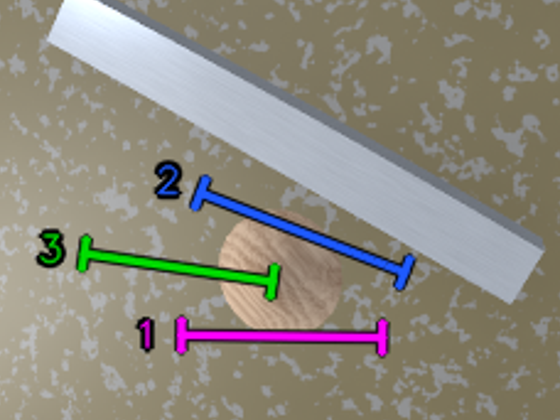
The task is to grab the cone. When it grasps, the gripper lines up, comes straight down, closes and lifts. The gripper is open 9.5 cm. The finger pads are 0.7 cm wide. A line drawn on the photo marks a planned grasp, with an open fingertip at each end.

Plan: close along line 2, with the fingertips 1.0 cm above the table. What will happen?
The fingers miss it, and close on air.
